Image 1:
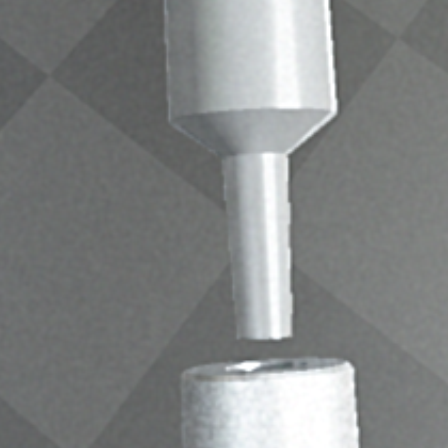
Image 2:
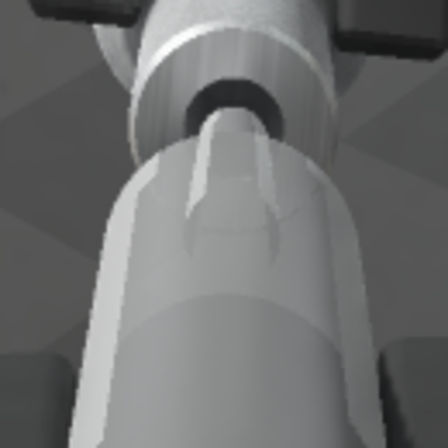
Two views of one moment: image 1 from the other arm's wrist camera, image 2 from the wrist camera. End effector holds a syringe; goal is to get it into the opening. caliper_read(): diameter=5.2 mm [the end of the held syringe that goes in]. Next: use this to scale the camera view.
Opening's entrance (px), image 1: [266, 366]
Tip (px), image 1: [264, 337]
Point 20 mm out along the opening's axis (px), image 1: [251, 103]
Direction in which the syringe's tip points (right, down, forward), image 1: [0.06, 0.97, -0.24]
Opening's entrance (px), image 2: [233, 129]
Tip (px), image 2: [233, 141]
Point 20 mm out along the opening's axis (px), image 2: [231, 272]
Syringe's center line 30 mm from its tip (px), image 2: [228, 391]
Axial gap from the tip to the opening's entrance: 2.1 mm
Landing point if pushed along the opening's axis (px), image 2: [233, 129]
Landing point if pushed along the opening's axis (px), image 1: [266, 366]
